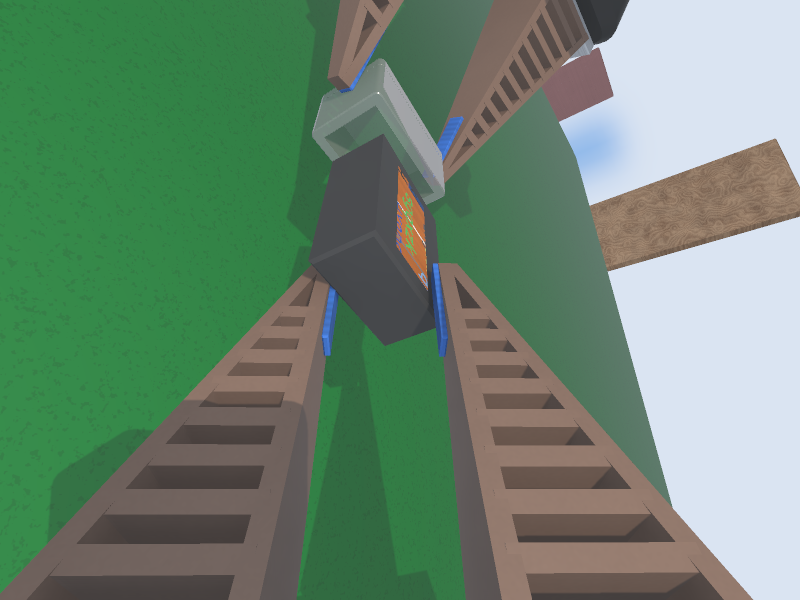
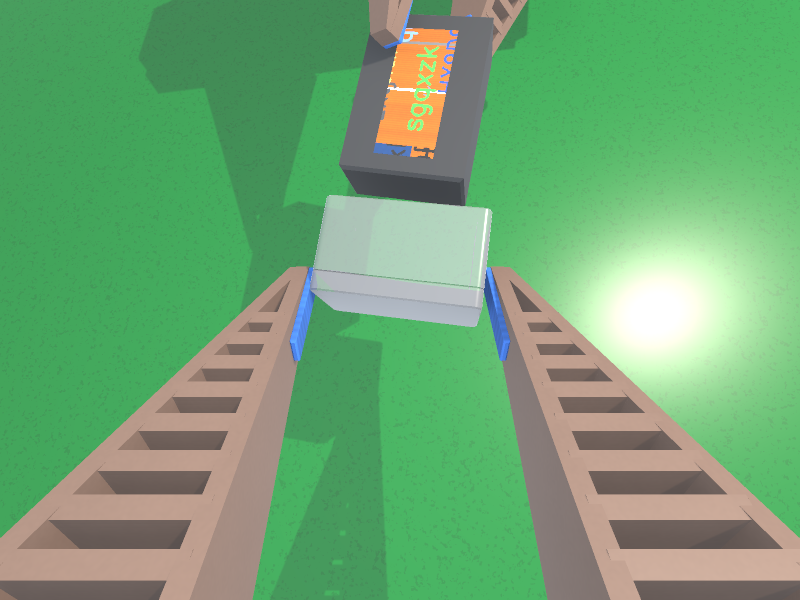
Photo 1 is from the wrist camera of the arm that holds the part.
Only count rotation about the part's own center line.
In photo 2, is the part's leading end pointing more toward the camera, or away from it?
toward
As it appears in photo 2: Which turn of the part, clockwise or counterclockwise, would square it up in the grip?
counterclockwise
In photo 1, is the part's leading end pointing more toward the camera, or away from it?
away
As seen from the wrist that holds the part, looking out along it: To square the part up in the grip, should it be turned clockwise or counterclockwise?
clockwise
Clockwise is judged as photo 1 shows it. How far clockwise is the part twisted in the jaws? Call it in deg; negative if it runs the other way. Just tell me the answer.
-31
